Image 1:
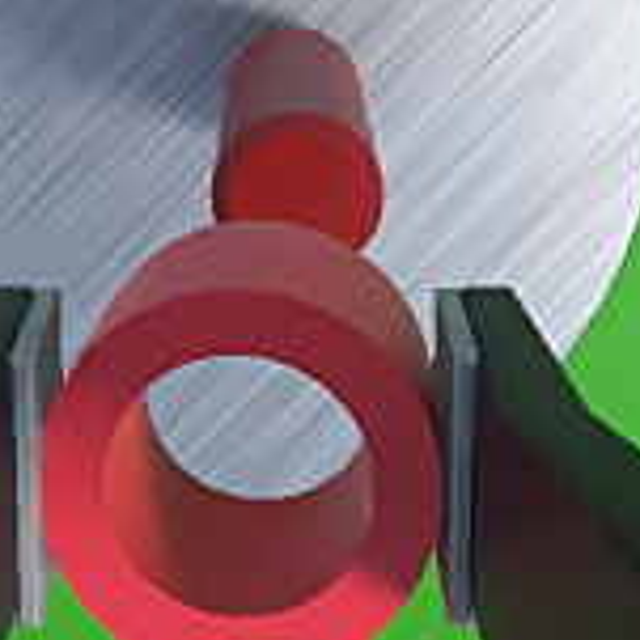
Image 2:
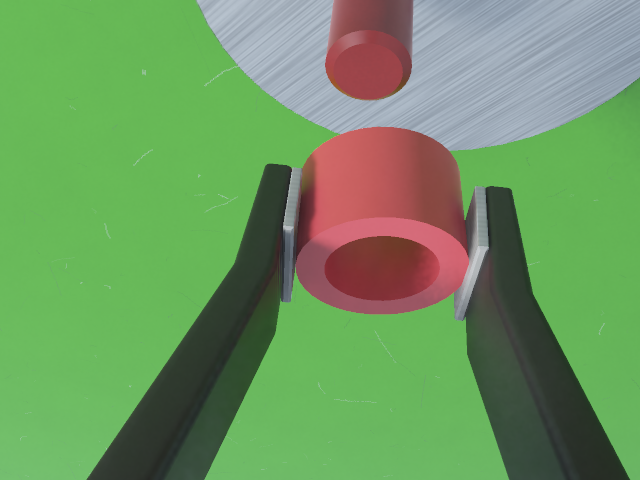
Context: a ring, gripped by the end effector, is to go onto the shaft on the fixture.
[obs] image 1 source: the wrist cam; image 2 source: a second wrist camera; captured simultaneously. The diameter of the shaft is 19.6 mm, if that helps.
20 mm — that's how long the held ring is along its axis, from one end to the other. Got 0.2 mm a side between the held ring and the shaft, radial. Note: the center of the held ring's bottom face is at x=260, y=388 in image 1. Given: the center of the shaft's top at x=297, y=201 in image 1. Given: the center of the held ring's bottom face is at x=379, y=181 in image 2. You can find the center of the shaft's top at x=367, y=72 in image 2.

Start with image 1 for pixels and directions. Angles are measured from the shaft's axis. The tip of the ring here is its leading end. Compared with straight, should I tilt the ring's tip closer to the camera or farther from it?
Closer to the camera.
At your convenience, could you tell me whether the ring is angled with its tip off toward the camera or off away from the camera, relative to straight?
Away
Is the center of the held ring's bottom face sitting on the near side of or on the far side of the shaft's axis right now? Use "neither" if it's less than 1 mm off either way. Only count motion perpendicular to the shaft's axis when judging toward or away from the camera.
far side
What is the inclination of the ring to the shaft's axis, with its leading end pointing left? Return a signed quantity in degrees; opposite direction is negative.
-3.8
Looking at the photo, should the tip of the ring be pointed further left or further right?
It should be pointed further left.
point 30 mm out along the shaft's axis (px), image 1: x=301, y=301
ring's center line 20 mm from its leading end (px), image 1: x=238, y=486
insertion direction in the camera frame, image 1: [0.00, -0.16, 0.99]
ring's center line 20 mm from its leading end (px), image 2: x=381, y=269
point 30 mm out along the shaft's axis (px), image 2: x=360, y=166
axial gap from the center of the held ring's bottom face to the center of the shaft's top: 38.4 mm
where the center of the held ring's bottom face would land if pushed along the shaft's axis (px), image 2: x=386, y=57
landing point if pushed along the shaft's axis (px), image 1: x=264, y=241
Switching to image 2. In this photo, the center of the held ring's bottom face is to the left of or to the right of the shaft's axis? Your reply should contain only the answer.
right
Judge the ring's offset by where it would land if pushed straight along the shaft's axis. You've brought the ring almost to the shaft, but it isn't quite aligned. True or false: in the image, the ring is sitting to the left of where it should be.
False
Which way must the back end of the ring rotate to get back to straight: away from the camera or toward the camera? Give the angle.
Toward the camera, 4.0°
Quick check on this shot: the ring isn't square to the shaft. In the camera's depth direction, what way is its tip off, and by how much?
Toward the camera, 4.0°
